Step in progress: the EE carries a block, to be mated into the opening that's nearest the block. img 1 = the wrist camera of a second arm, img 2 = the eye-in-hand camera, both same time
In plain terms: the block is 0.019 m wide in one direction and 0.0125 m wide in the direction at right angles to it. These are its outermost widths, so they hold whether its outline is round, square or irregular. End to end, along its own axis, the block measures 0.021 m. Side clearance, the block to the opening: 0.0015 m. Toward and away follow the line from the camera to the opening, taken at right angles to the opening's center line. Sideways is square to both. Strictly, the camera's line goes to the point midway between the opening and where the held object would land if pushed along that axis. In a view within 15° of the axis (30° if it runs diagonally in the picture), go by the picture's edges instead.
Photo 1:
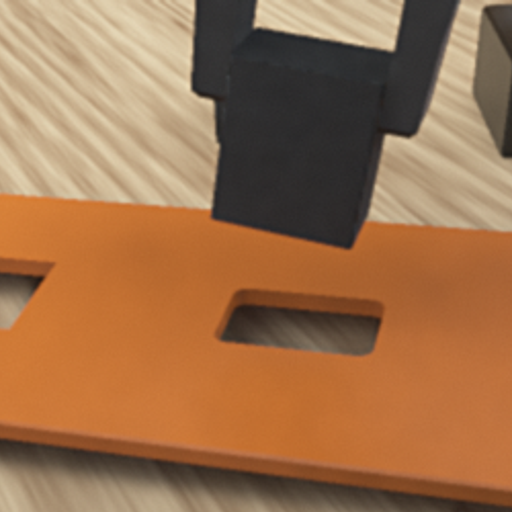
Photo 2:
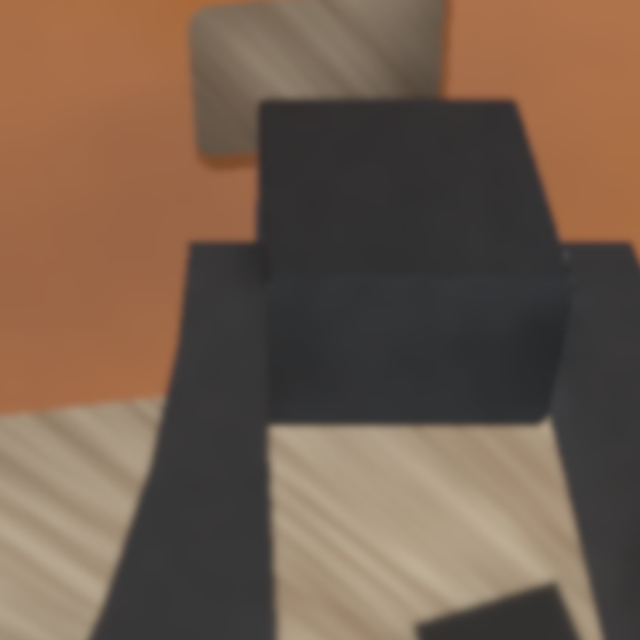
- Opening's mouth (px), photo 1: (300, 320)
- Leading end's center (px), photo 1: (290, 215)
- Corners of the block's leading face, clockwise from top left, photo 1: (234, 183), (369, 211), (351, 251), (208, 219)
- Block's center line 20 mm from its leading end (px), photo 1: (315, 66)
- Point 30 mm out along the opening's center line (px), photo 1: (307, 113)
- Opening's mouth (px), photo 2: (321, 80)
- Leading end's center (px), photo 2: (382, 171)
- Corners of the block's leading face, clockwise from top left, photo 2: (257, 98), (519, 98), (497, 238), (254, 238)
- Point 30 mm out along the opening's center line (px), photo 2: (400, 286)
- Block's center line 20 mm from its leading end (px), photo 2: (409, 341)
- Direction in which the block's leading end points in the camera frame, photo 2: [0.00, -0.66, 0.75]
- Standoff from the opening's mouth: 16.1 mm
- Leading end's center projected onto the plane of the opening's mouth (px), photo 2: (341, 72)
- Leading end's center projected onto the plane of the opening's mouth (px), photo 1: (287, 321)
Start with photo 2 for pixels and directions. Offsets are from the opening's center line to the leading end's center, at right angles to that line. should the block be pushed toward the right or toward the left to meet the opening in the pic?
toward the left
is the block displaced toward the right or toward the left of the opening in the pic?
toward the right
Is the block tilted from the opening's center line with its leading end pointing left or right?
Right
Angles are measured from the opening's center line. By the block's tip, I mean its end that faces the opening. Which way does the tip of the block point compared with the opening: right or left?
Right
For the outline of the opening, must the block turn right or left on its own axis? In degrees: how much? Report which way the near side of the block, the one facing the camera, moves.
Left, 3 deg
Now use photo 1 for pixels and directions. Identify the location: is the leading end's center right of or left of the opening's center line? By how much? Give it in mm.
Left, 1.8 mm
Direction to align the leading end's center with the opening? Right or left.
Right
